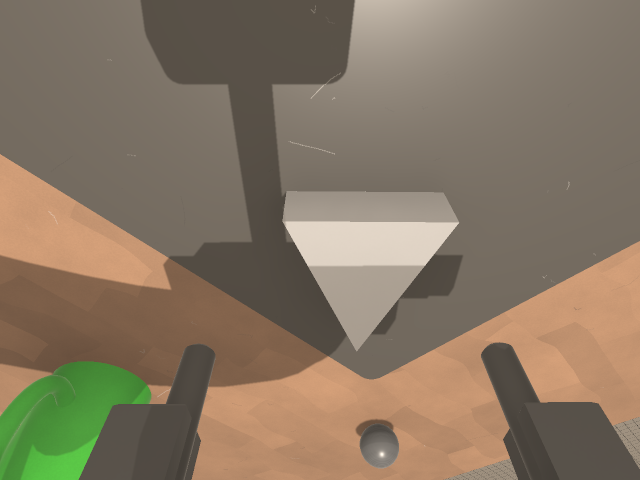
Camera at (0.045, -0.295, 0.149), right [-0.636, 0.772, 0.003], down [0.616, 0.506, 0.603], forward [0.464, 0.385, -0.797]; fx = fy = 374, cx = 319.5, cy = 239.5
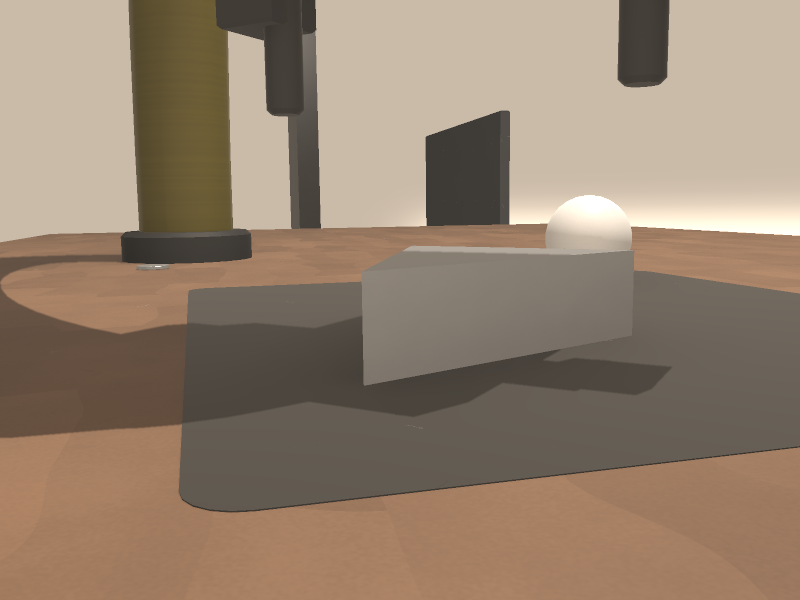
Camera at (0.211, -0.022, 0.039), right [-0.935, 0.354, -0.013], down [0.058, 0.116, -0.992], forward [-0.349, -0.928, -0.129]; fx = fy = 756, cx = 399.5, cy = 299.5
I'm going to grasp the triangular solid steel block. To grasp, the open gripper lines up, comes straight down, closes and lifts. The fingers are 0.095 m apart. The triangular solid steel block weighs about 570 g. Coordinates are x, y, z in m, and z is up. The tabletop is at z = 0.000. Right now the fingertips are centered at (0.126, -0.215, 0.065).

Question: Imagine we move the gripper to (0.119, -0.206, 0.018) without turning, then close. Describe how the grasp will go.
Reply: It's held firmly, and lifts cleanly.

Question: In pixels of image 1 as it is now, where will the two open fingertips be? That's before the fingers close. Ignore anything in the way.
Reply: (263, 264) and (469, 263)

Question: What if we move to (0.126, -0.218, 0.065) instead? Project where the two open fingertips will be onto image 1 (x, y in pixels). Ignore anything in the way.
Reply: (209, 348) and (475, 346)

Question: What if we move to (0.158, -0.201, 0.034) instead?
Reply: (222, 339) and (419, 338)

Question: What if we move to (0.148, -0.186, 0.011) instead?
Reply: (264, 306) and (442, 305)

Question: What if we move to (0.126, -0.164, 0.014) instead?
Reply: (323, 306) and (505, 306)

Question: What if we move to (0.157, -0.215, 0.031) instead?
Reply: (199, 320) and (400, 319)

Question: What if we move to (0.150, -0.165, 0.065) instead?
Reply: (287, 421) and (502, 420)
